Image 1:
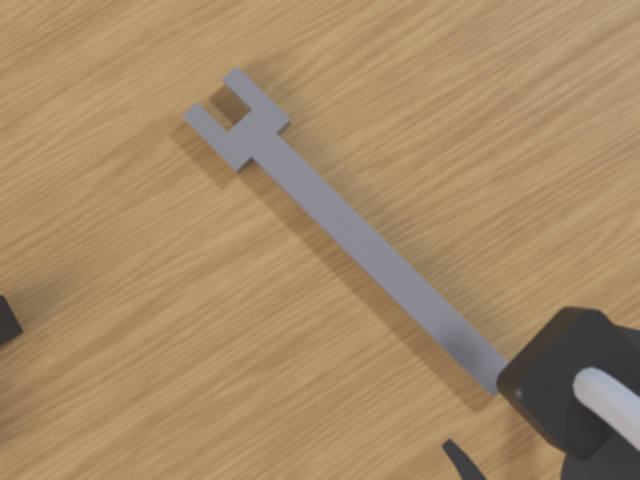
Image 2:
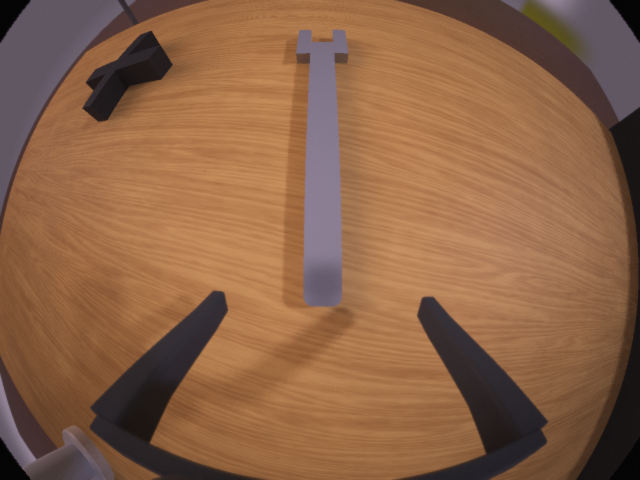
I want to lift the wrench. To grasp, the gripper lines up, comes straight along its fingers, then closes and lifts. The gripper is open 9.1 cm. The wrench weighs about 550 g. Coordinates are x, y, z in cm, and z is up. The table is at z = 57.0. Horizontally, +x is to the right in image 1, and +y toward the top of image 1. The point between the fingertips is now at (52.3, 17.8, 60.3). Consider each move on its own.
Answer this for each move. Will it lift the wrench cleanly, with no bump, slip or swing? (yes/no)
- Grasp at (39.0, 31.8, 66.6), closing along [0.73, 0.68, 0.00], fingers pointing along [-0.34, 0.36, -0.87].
no
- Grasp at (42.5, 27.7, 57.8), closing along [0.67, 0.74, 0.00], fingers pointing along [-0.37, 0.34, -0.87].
yes
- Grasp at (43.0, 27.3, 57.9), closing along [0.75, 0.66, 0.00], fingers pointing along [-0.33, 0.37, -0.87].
yes
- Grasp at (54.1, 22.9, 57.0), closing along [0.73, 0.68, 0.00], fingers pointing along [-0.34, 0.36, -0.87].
no
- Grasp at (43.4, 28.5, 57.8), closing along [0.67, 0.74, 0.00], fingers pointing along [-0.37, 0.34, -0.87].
yes
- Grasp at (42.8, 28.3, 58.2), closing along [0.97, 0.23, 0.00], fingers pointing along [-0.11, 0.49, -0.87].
no
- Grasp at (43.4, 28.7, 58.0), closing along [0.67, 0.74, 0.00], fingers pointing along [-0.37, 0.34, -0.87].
yes
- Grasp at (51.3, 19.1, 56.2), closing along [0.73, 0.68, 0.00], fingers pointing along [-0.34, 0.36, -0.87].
no
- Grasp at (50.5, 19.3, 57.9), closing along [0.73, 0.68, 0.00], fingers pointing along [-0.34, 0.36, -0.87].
no
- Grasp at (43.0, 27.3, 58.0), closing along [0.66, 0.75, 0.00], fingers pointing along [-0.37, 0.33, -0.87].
yes
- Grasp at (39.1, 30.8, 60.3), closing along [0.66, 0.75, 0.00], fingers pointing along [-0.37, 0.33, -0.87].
no
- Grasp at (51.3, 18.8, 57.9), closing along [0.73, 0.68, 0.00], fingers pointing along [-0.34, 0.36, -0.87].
no
